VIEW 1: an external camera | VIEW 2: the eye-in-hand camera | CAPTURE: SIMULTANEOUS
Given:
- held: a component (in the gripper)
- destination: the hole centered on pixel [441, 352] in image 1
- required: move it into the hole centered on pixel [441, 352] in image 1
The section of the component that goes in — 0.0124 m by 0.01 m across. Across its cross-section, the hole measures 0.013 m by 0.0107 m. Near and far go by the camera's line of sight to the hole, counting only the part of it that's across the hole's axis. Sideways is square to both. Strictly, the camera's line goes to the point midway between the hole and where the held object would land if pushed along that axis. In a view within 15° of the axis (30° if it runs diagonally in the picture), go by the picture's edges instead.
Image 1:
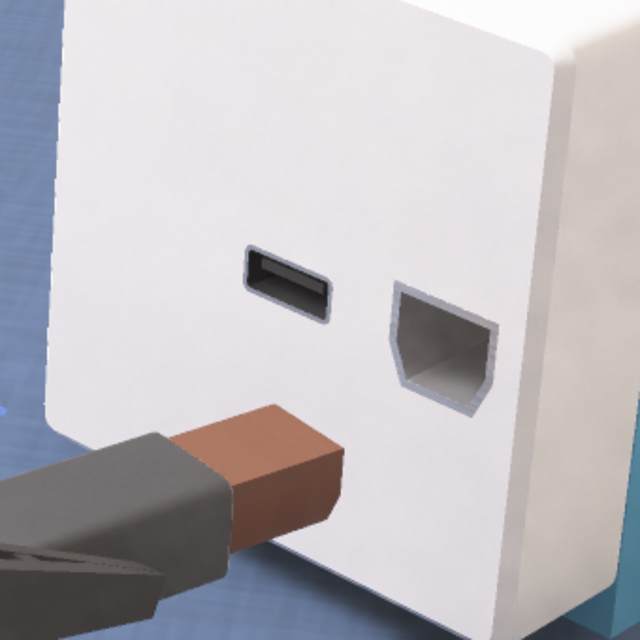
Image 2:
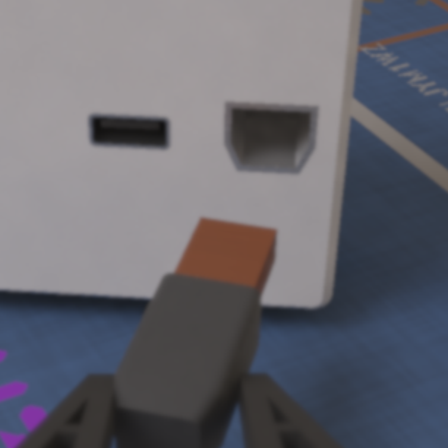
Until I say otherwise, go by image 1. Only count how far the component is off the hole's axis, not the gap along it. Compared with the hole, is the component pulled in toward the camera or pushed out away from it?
Pushed out

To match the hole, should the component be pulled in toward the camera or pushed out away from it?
Pulled in

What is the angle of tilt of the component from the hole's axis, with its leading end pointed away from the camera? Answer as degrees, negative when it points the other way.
-8

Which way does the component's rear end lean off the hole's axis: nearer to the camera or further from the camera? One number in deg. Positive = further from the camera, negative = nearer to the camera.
8

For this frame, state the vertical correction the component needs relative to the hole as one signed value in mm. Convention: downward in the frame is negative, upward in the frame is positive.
+4.7 mm

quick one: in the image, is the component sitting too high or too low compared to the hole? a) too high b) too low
b

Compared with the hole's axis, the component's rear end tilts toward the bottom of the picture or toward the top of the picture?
Up

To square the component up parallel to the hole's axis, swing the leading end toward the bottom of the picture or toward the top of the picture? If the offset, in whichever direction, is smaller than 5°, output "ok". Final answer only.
Up
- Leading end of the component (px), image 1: (307, 464)
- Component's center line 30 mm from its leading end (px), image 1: (93, 536)
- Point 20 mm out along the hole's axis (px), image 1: (330, 406)
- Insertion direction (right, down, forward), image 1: [0.67, -0.25, 0.70]
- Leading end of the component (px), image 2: (238, 248)
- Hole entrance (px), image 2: (269, 138)
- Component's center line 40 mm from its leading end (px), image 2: (167, 414)
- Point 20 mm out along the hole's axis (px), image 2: (264, 204)
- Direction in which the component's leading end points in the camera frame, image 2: [0.26, -0.65, 0.72]
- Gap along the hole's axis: 18.2 mm
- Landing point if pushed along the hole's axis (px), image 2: (244, 187)
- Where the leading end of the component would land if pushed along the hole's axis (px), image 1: (408, 413)

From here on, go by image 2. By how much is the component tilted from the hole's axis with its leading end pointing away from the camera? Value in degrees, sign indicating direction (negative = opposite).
-1
